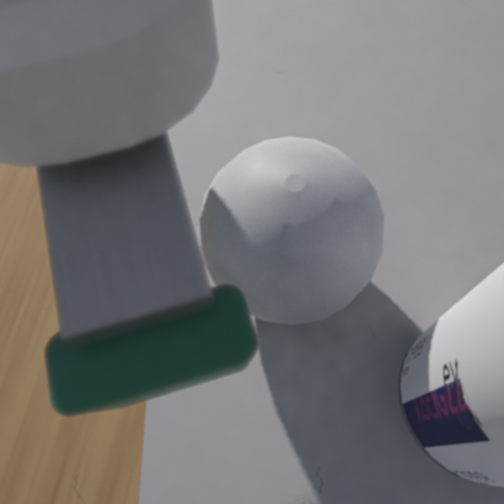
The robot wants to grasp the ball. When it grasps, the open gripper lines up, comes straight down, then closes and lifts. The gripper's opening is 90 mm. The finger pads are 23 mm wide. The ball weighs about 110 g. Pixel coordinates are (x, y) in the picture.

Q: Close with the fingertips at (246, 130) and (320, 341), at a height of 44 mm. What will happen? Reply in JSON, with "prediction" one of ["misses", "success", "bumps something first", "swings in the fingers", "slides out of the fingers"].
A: {"prediction": "success"}
